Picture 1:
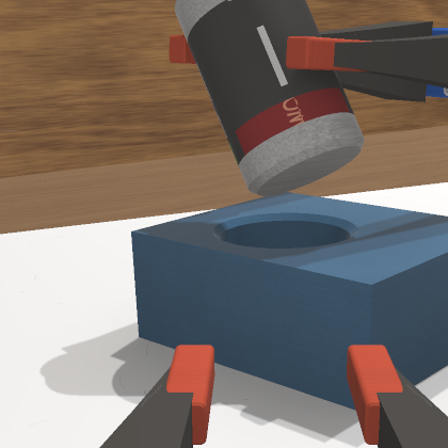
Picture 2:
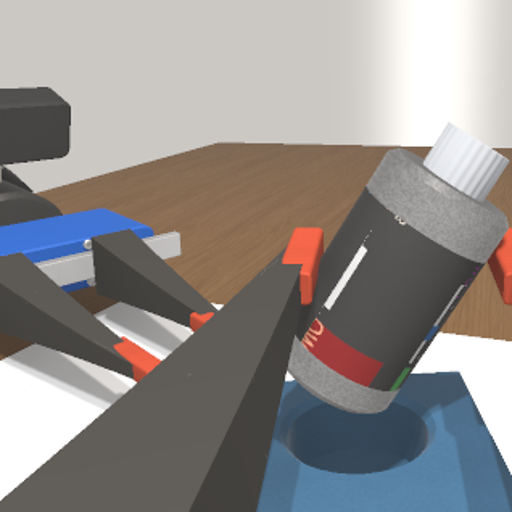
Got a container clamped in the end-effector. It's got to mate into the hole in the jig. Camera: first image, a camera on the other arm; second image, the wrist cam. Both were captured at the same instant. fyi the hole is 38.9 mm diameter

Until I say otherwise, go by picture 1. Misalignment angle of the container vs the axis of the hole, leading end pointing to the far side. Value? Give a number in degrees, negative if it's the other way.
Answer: -24
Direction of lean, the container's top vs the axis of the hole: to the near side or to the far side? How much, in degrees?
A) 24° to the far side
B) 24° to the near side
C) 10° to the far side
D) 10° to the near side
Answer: A
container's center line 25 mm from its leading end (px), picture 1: (275, 92)
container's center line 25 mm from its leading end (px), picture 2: (378, 295)
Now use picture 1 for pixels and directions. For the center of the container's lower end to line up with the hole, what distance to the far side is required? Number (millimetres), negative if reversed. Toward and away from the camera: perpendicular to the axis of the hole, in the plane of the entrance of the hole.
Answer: 3.5
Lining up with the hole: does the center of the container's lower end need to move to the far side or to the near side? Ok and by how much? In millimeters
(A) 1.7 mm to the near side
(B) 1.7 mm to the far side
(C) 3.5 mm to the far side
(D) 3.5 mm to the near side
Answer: C
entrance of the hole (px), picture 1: (284, 229)
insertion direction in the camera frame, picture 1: [0.02, 0.94, 0.34]
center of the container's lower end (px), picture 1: (308, 171)
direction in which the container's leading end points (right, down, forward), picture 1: [0.38, 0.92, -0.07]
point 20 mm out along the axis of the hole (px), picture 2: (357, 359)
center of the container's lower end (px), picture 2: (329, 371)
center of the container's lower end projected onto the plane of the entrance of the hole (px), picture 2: (330, 431)
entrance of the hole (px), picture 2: (358, 426)
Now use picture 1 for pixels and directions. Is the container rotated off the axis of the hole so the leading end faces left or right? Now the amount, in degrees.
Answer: 22° right
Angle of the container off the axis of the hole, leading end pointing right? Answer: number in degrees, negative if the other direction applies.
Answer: 22
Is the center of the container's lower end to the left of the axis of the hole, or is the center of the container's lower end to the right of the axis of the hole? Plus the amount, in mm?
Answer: 7.1 mm right
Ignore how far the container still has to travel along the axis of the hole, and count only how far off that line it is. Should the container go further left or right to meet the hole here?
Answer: left
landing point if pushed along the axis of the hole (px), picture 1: (308, 232)
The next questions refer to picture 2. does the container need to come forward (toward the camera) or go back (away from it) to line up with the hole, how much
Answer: back, 2.1 mm
